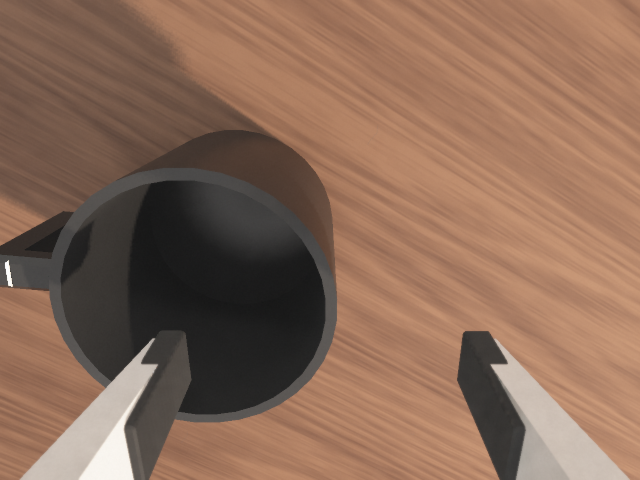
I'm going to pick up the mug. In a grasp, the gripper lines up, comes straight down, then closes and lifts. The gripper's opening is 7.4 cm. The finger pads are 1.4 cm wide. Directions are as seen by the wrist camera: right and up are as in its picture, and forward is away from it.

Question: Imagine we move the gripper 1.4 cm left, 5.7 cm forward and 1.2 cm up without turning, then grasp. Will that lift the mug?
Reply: Yes.

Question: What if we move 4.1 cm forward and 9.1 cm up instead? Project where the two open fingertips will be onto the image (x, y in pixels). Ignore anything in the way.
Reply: [221, 79] and [424, 78]

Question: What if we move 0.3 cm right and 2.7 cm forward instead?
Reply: [222, 334] and [444, 334]

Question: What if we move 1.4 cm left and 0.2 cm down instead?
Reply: [138, 363] and [408, 364]

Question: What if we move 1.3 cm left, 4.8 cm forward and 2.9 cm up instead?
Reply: [190, 248] and [385, 247]
